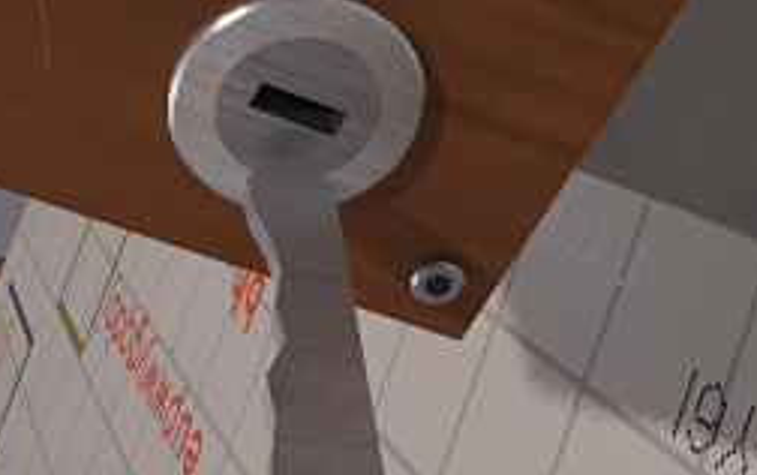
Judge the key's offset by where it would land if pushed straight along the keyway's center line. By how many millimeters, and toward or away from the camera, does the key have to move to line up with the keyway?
4 mm toward the camera.
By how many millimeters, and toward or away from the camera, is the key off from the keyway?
4 mm away from the camera.
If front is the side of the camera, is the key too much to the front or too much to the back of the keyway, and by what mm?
Too much to the back, 4 mm.
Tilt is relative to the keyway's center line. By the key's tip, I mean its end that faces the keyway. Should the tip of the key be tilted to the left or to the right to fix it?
The tip should be tilted to the left.
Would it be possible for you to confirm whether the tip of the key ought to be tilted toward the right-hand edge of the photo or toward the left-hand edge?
It ought to be tilted toward the left-hand edge.
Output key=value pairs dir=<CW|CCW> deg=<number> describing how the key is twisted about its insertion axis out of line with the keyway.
dir=CCW deg=17.0
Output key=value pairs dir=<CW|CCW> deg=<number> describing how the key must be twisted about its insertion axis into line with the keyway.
dir=CW deg=17.0
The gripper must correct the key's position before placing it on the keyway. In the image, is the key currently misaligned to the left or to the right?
To the left
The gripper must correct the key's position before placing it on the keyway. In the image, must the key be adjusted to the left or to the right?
To the right
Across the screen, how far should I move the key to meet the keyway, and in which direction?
2 mm to the right
